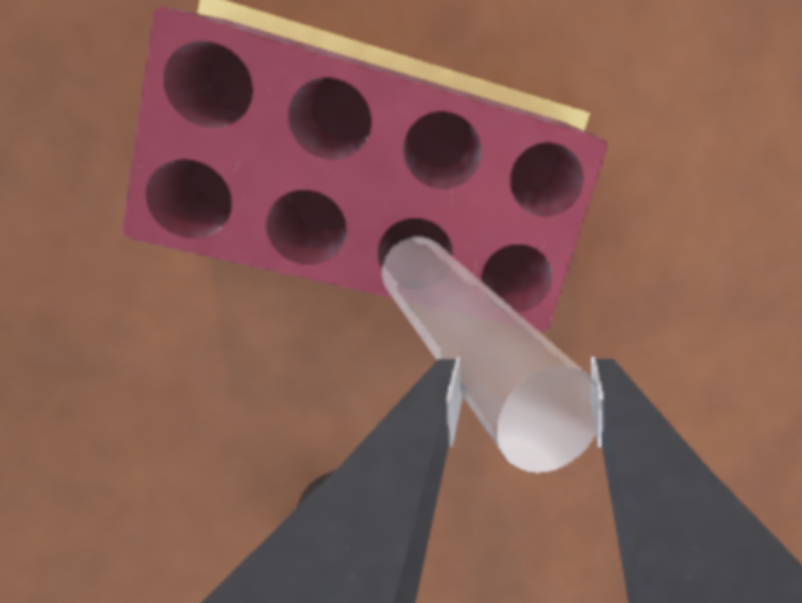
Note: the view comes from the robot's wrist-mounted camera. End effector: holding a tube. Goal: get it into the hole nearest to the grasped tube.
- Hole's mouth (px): [415, 254]
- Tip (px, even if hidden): [415, 270]
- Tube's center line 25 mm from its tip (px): [433, 289]
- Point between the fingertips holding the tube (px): [526, 378]
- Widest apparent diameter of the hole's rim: 76 px
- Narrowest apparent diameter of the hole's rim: 72 px
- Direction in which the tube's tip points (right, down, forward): [-0.40, -0.28, 0.87]

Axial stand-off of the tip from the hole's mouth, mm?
Can't tell exactly from this far: probably 0 to 26 mm. A closer look would settle it.
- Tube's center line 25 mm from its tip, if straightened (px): [415, 290]
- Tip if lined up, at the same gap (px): [415, 259]
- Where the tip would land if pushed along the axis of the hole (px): [415, 264]

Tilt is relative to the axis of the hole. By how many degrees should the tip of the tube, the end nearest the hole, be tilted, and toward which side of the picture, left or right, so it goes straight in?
14° to the right

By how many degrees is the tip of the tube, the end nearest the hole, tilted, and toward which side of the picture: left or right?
14° to the left

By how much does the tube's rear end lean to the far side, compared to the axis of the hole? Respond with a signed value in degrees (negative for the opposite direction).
-1

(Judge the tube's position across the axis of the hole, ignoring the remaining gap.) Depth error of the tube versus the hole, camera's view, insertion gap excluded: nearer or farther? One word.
farther

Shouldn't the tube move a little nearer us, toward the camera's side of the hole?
Yes
